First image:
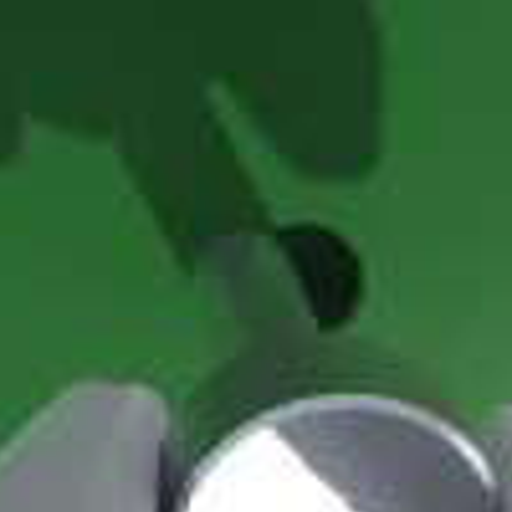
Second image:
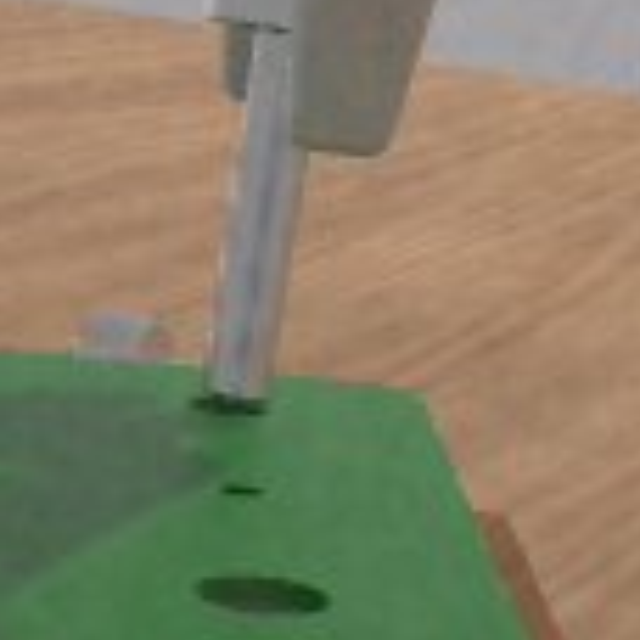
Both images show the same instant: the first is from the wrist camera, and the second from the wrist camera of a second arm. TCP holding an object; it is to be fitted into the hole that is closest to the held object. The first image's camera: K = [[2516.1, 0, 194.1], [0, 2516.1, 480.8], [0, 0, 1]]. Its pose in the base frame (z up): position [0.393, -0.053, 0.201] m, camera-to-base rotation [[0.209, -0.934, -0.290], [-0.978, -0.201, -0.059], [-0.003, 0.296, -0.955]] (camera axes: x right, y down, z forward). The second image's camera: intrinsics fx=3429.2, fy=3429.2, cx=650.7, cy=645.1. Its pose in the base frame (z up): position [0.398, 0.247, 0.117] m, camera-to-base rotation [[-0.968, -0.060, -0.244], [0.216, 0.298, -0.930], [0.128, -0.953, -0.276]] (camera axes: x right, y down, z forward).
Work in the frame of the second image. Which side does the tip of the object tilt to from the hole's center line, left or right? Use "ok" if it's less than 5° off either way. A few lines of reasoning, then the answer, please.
Tip at (234, 398)
30 mm back along its center line: (286, 74)
If it were straight, that would be at (266, 74)
The difference has a component of 20.2 px right
At about 11.15 px/mm, that's 20.2 / 11.15 = 1.8 mm
Its tail end leans asin(1.8 / 30) = 3° that way, so its tip points left
So: ok
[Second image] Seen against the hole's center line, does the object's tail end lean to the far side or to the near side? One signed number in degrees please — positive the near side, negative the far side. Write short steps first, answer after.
If it were straight, the object would be seen about 77° from end-on
It's seen about 84° from end-on
Its tail end leans 84 - 77 = 7° to the far side, so its tip points to the near side
So: -7
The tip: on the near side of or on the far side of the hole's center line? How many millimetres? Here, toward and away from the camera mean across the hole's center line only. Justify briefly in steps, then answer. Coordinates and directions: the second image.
The second image: tip at (234, 398), hole at (226, 405)
The first image: tip at (242, 277), hole at (303, 282)
Let g be the gap along the axis, d the offset away from the second image's camera, and s the offset to the right in the second image
s ≈ 0.6 mm
In the second image it looks 0.7 mm out along the axis: 0.97 g + 0.22 d = 0.7
In the first image it looks -3.7 mm across the axis (right is positive): 0.87 d - 0.49 s = -3.7
Solving: g = 1.6 mm, d = -3.9 mm
So: near side, 3.9 mm
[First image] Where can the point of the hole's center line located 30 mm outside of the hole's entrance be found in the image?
(325, 410)
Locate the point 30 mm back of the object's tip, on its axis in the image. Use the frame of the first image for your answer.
(304, 458)
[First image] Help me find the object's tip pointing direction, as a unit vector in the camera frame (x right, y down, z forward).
[-0.09, -0.39, 0.92]
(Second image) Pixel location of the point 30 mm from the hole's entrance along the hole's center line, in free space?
(257, 85)
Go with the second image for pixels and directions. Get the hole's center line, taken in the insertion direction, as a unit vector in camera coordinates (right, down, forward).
[-0.13, 0.95, 0.28]
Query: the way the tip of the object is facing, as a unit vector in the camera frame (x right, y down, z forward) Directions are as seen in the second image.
[-0.18, 0.97, 0.15]
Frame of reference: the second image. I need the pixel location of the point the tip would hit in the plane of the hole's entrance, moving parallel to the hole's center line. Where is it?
(232, 415)
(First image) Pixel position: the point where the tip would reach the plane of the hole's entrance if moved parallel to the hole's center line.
(242, 271)
